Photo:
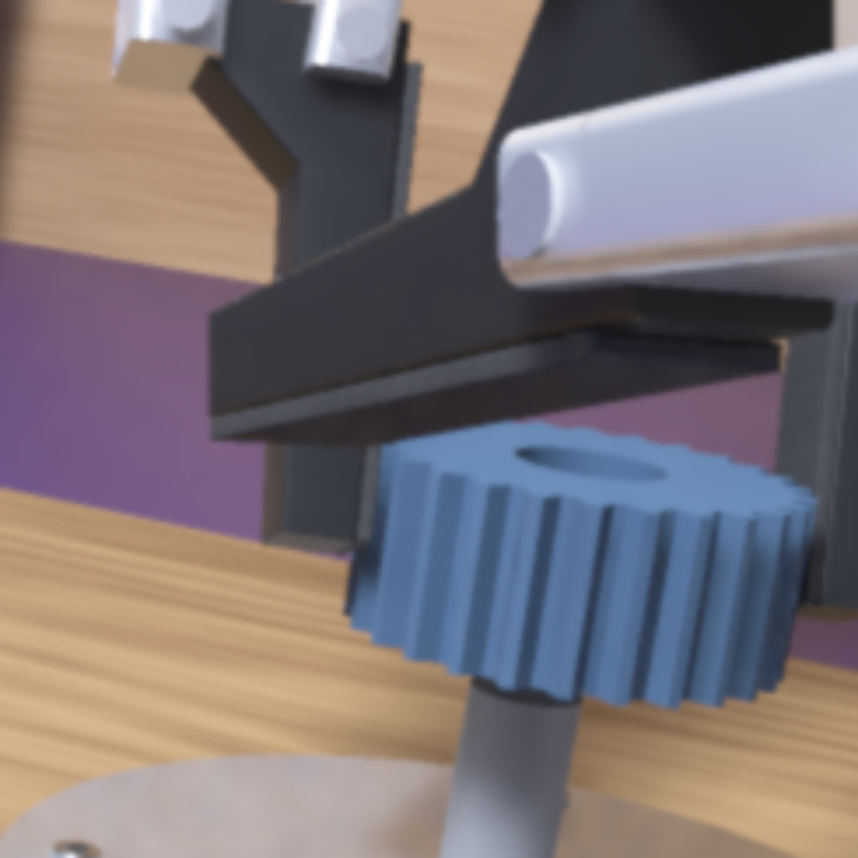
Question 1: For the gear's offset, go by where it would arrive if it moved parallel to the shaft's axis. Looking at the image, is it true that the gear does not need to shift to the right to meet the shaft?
Yes

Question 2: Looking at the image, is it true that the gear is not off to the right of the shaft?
No

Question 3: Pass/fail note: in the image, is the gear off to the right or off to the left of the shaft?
Off to the right
